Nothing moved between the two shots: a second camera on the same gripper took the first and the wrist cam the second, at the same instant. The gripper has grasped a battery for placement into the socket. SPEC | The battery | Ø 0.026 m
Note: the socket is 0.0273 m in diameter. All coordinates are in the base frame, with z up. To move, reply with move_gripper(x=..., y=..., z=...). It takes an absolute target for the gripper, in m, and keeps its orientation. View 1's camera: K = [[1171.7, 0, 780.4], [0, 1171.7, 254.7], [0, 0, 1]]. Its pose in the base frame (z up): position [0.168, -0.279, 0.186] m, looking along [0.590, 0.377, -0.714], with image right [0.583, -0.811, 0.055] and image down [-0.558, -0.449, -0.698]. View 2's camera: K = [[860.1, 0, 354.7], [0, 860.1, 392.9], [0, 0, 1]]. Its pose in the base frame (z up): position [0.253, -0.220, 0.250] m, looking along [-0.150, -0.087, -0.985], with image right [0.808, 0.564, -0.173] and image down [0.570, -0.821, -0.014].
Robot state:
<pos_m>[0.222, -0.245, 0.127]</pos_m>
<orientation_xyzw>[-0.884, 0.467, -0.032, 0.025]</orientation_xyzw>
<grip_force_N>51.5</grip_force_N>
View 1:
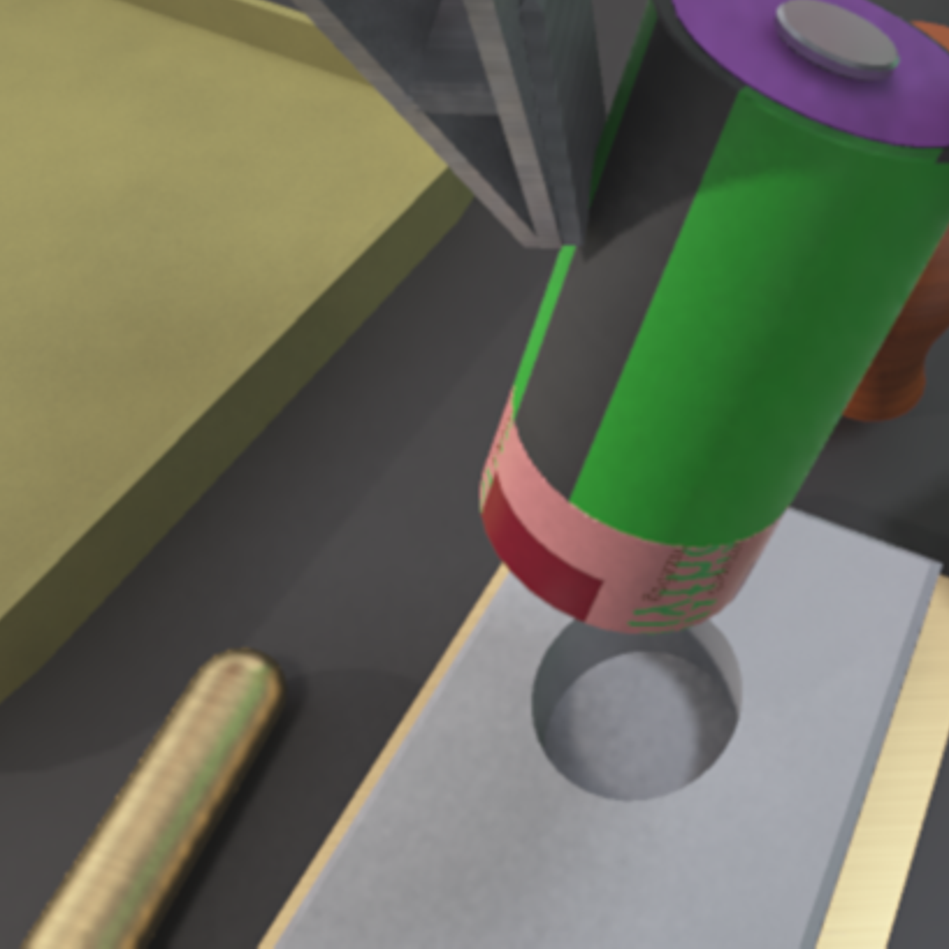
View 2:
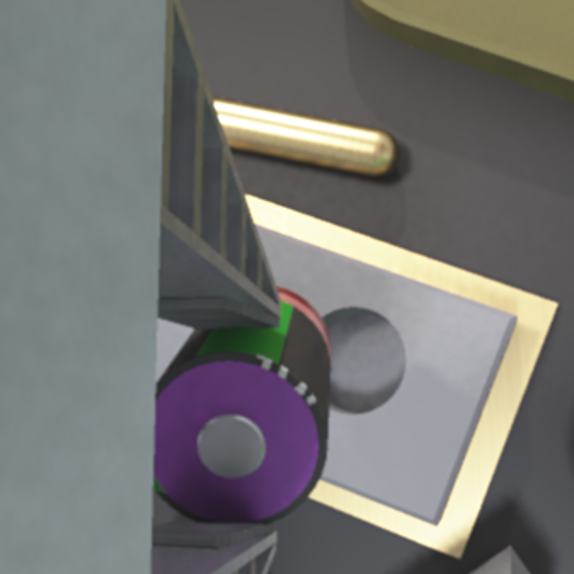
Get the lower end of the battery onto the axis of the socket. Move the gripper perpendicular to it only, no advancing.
move_gripper(x=0.228, y=-0.240, z=0.127)
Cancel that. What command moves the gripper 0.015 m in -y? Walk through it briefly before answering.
Now at [0.222, -0.245, 0.127]
Move by [0.000, -0.015, 0.000]
x: 0.222 + 0.000 = 0.222
y: -0.245 - 0.015 = -0.260
z: 0.127 + 0.000 = 0.127
Answer: move_gripper(x=0.222, y=-0.260, z=0.127)
